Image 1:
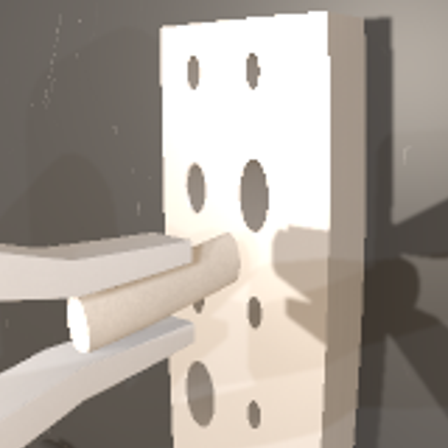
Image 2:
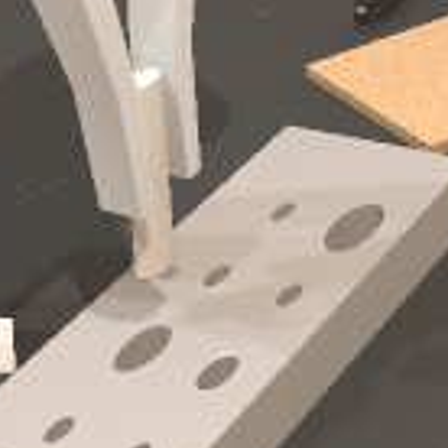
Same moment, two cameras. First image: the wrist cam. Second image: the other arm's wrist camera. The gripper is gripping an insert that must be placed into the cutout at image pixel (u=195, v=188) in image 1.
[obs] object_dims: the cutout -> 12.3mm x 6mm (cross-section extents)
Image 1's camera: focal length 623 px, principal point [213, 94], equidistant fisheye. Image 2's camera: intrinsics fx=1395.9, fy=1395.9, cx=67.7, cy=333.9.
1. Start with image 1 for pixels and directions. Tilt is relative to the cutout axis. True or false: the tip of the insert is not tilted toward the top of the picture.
False

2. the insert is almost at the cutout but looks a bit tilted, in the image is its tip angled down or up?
its tip is angled up.

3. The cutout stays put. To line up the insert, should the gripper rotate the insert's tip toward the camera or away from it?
Rotate the tip 1.9° away from the camera.

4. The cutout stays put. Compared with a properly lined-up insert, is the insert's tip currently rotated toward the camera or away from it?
The tip is rotated 1.9° toward the camera.

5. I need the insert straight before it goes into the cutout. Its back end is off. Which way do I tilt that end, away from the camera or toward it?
Toward the camera.

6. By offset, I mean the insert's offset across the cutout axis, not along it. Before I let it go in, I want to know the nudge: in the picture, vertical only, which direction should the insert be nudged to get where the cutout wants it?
Up

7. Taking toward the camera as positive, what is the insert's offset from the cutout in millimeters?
16.1 mm

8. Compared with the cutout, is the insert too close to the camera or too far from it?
Too close

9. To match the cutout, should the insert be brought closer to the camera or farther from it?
Farther
